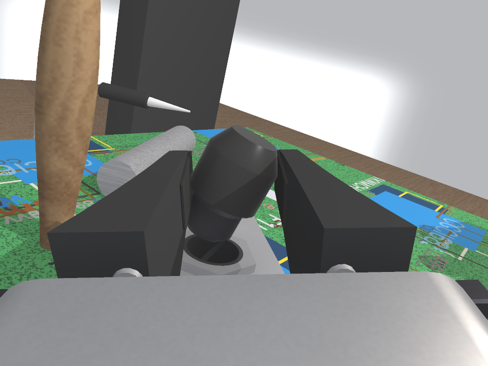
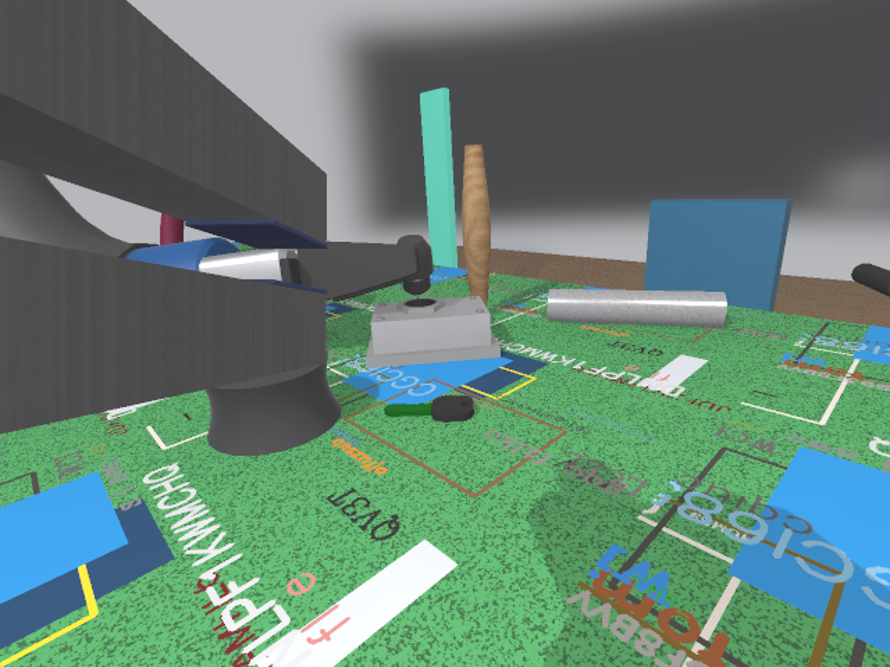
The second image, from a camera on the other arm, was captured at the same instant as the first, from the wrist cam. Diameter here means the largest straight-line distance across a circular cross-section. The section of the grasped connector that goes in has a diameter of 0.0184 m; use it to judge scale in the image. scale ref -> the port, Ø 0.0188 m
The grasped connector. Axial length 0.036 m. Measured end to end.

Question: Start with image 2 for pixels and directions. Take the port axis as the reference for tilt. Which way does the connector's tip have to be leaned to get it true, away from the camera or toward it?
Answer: Toward
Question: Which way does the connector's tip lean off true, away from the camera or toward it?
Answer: Away
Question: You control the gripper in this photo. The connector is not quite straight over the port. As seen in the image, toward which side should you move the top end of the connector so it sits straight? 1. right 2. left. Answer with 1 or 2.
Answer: 1
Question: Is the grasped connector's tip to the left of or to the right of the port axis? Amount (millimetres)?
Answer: Left, 1.1 mm
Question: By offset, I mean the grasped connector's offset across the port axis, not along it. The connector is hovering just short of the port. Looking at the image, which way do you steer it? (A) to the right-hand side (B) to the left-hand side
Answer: A
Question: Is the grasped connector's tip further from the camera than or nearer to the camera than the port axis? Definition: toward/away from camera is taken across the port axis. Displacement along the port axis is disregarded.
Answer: Further
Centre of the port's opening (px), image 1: x=213, y=248
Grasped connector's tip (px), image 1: x=203, y=230
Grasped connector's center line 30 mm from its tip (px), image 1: x=245, y=154
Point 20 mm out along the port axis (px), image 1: x=224, y=196
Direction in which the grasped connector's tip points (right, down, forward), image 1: [-0.47, 0.84, 0.28]
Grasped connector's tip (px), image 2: x=417, y=290
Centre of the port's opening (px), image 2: x=420, y=302
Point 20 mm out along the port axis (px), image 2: x=417, y=272
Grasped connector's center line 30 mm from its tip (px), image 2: x=411, y=248
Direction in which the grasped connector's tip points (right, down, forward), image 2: [0.09, 0.82, 0.56]
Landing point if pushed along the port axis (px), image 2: x=418, y=301
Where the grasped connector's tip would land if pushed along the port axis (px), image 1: x=199, y=249
